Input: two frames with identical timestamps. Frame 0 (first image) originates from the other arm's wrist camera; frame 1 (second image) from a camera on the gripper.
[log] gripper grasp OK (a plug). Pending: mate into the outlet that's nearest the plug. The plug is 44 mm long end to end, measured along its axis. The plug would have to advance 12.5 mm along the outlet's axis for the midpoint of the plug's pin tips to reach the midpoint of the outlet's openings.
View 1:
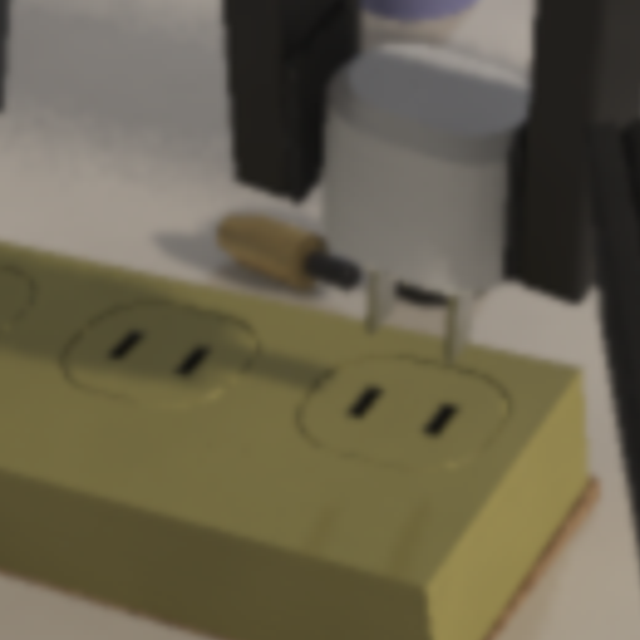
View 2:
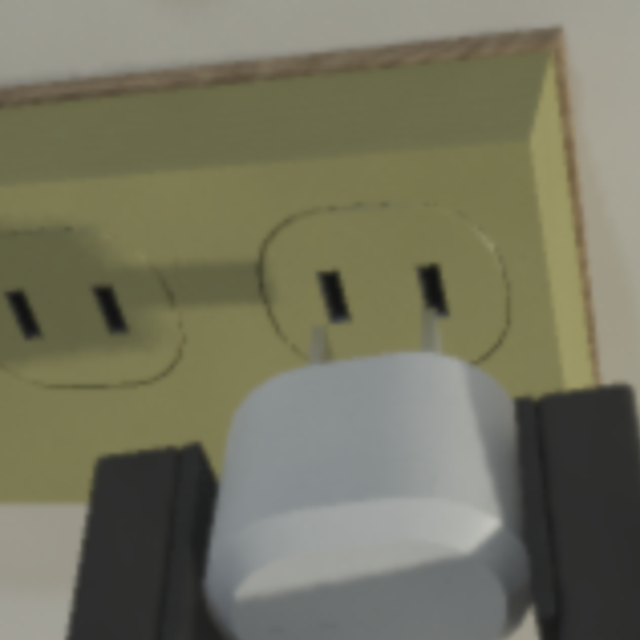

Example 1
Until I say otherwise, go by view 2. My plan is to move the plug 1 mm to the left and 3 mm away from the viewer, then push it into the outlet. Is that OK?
No. Tilt the plug's rear end 9° to the left and 5° away from the viewer, pivoting on its leading end. Then make that move, and push it straight in.
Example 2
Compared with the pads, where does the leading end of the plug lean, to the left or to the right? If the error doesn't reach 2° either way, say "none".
none
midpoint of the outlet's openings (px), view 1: (402, 410)
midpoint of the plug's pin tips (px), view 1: (416, 337)
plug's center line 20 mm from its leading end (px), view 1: (427, 230)
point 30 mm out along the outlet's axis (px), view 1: (383, 244)
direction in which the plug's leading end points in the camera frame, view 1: [0.00, 0.76, 0.65]
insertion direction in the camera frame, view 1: [0.15, 0.81, 0.57]
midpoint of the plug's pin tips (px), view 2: (378, 338)
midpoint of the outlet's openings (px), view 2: (382, 294)
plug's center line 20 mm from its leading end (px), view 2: (374, 448)
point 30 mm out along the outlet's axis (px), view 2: (329, 452)
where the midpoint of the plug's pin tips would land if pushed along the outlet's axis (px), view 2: (398, 277)
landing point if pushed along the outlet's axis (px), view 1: (424, 405)
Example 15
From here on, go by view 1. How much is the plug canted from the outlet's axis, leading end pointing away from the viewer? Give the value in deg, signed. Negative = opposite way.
5
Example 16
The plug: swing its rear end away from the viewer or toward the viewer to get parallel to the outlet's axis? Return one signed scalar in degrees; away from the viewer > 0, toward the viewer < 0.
5
